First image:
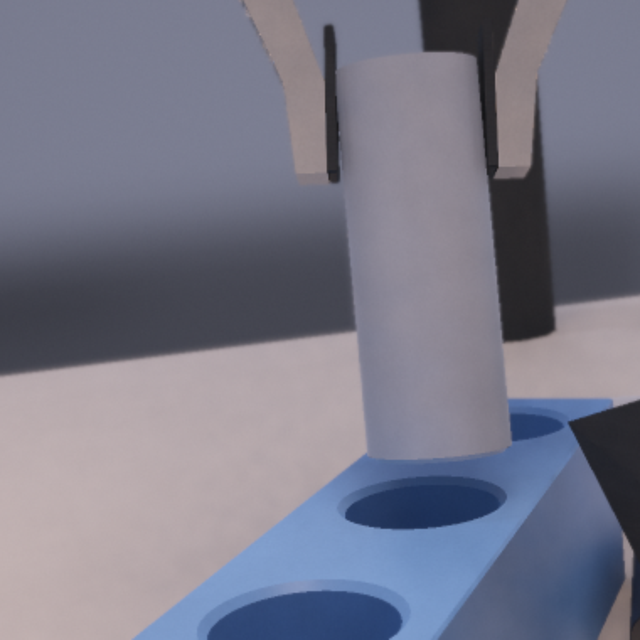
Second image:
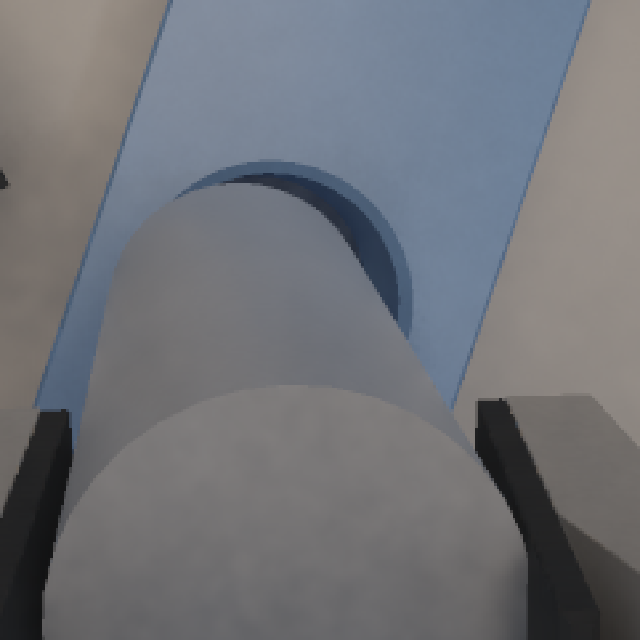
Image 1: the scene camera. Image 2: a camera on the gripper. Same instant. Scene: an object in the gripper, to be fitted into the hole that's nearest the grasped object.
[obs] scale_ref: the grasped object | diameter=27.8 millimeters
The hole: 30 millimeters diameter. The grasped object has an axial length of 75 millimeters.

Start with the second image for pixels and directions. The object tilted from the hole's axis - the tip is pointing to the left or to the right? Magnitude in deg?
0 degrees

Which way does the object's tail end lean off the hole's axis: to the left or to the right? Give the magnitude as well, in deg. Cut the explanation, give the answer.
0 degrees

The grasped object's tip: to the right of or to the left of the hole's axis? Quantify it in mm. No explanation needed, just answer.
left, 4.3 mm

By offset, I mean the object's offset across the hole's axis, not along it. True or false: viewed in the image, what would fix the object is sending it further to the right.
True

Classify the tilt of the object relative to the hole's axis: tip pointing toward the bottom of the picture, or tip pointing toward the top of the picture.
up

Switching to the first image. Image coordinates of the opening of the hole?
(421, 501)

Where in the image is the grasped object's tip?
(439, 454)

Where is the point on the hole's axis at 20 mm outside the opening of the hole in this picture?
(412, 399)

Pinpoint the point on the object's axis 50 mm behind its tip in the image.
(416, 195)

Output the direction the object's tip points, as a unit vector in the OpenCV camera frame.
[0.09, 1.00, -0.04]

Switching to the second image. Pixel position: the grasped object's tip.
(236, 308)

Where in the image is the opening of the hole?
(271, 303)

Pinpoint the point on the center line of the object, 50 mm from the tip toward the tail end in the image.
(263, 468)

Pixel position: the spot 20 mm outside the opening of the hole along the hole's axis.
(282, 319)

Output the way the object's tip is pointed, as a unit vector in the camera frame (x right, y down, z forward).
[-0.04, -0.17, 0.98]

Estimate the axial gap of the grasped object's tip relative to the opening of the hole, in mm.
9.0 mm

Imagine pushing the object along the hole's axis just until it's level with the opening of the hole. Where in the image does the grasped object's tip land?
(233, 302)

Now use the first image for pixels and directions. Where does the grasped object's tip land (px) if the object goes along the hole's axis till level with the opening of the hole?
(443, 499)
